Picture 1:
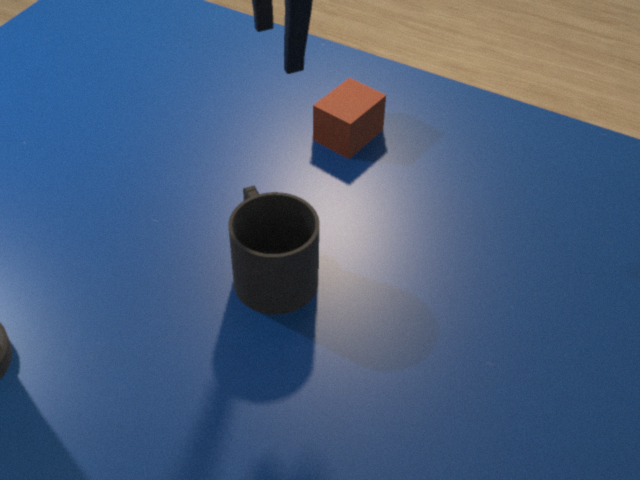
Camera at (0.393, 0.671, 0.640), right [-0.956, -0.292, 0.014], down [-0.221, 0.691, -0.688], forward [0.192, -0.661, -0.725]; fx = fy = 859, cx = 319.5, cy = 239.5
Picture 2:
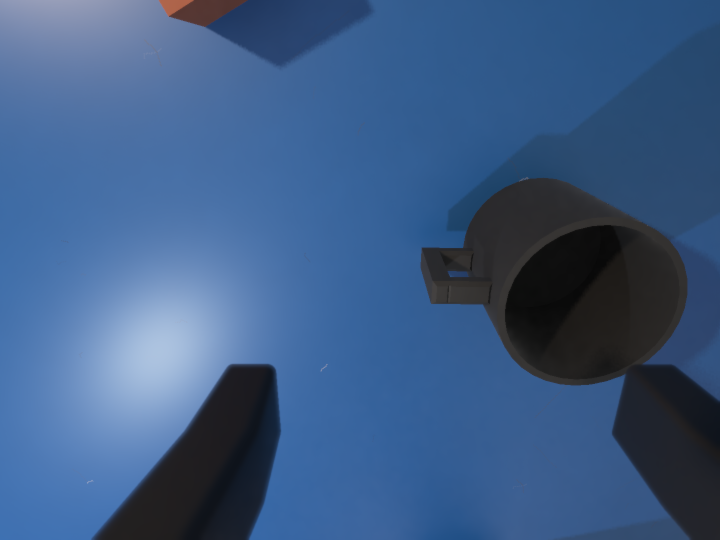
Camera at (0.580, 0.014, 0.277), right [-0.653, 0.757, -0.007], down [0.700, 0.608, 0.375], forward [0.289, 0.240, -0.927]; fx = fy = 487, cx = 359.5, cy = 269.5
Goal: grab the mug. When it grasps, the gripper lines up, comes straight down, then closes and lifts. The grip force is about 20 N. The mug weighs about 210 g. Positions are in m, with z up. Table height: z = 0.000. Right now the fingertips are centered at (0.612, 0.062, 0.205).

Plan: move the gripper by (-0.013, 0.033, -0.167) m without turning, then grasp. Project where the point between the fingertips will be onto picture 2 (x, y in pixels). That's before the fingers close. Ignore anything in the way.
(459, 214)

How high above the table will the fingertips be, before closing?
0.037 m

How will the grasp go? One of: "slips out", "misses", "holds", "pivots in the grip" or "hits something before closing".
hits something before closing
